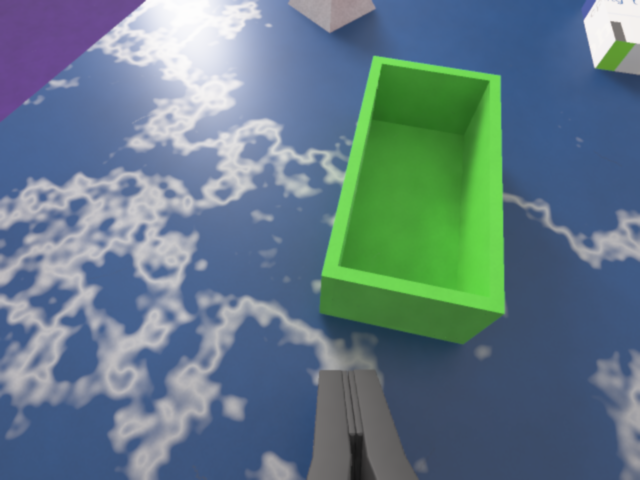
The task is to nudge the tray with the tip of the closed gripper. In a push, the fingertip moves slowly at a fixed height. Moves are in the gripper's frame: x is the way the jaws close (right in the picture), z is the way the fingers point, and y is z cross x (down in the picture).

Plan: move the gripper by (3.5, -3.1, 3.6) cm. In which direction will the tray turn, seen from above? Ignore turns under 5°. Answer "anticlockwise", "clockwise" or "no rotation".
anticlockwise

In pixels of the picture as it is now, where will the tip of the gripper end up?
(442, 253)

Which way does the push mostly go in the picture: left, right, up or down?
up

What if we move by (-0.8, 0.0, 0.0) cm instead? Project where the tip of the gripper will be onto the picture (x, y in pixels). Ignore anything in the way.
(318, 403)

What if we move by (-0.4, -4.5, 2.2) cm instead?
(332, 226)
